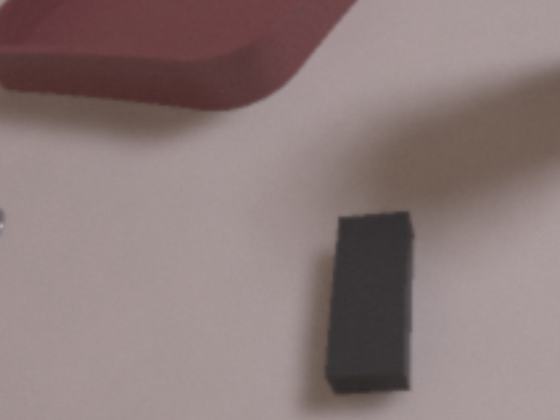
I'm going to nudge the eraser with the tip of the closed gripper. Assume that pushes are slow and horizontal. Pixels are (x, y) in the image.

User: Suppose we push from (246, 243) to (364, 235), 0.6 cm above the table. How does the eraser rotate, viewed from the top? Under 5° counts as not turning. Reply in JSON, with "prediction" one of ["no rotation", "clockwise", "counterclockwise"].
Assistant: {"prediction": "clockwise"}

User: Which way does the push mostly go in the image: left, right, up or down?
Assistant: right
